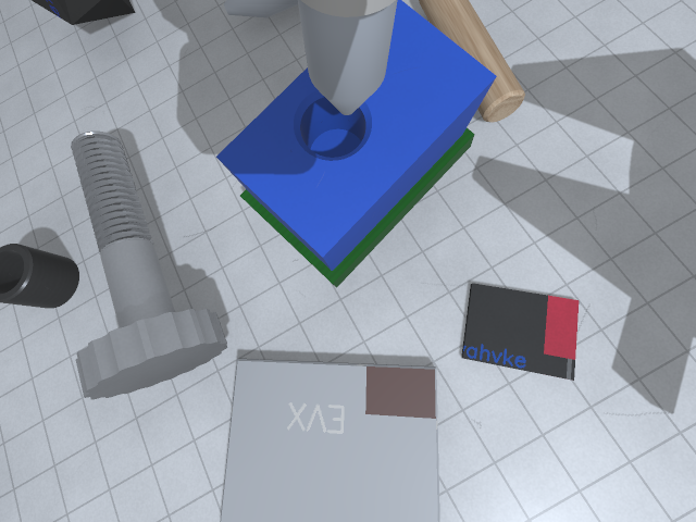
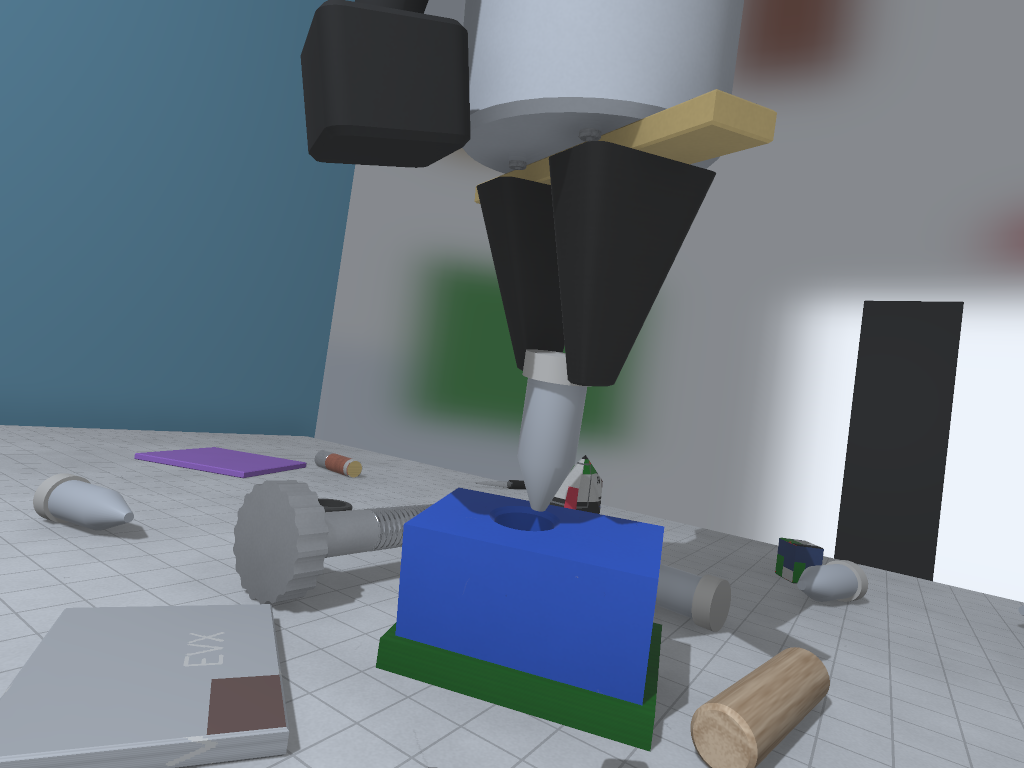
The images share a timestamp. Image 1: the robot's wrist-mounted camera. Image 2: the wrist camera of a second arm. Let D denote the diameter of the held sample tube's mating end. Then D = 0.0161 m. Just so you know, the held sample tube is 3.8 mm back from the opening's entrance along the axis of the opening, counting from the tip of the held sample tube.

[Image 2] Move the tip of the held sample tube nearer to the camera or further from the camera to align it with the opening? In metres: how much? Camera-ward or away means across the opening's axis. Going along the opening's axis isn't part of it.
further, 0.002 m
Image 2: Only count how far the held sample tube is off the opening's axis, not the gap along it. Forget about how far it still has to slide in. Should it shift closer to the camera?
No
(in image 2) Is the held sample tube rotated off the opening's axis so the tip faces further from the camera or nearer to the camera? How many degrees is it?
further, 1°
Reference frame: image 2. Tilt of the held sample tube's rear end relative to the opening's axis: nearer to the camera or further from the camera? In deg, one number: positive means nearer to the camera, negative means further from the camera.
+1
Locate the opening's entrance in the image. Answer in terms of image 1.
(332, 123)
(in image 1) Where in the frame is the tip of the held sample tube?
(346, 107)
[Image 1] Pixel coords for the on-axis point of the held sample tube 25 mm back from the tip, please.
(347, 24)
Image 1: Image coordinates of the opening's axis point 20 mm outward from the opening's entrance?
(325, 71)
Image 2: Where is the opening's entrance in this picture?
(524, 517)
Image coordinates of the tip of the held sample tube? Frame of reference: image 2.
(538, 508)
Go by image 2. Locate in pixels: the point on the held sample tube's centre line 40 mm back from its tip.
(559, 366)
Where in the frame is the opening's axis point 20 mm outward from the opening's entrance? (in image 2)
(531, 448)
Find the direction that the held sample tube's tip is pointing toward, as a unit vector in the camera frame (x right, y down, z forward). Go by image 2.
[-0.14, 0.98, 0.13]
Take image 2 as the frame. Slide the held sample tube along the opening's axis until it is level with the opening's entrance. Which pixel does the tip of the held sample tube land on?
(536, 522)
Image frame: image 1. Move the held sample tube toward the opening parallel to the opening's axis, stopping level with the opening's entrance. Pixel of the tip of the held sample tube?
(347, 116)
